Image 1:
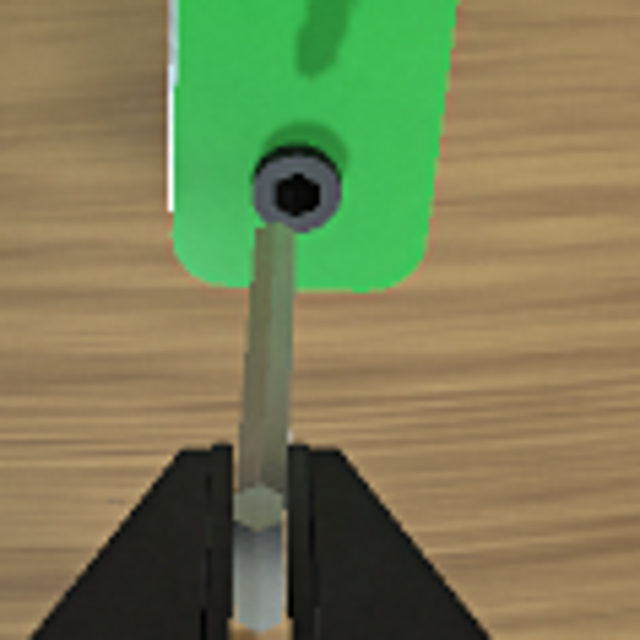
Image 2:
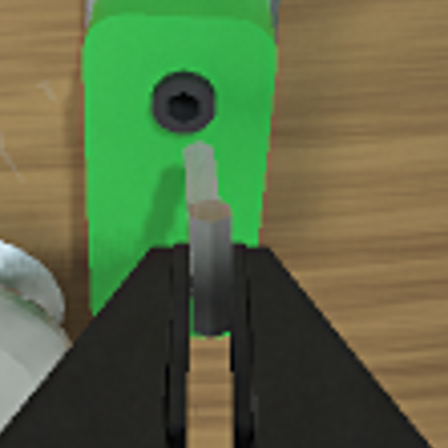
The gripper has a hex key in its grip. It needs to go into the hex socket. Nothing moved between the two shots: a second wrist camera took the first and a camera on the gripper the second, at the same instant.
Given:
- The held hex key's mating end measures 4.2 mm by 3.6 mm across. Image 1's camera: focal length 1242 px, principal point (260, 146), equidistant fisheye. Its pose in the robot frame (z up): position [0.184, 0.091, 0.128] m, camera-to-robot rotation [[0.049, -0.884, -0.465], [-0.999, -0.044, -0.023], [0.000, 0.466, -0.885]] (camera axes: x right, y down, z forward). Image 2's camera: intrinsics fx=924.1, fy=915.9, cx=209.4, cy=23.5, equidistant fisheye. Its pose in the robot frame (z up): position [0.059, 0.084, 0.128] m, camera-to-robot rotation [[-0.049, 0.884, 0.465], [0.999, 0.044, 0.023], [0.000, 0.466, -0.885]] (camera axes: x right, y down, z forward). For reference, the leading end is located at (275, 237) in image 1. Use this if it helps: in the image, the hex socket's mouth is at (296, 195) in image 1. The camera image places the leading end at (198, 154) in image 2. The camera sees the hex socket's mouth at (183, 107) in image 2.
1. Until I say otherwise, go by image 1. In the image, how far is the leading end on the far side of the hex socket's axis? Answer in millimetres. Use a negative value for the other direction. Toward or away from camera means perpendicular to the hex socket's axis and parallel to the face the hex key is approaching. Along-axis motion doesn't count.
-1.1
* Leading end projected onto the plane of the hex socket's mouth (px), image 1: (274, 186)

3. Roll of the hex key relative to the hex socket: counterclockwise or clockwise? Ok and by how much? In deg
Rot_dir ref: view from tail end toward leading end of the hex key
Can't tell exactly from this view: probably between 6° clockwise and 27° counterclockwise. I'd look again from closer, or from another side.

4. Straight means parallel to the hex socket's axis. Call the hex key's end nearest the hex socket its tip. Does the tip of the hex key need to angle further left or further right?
Further left
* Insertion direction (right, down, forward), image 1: [0.00, -0.47, 0.88]
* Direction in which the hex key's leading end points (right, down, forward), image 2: [-0.05, -0.34, 0.94]
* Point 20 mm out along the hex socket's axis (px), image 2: (179, 202)
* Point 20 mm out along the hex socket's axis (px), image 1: (302, 319)

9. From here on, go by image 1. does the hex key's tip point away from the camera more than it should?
no
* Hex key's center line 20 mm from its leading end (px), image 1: (266, 406)
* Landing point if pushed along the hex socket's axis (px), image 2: (199, 114)
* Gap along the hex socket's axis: 9.1 mm
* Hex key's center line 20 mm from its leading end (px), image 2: (205, 242)
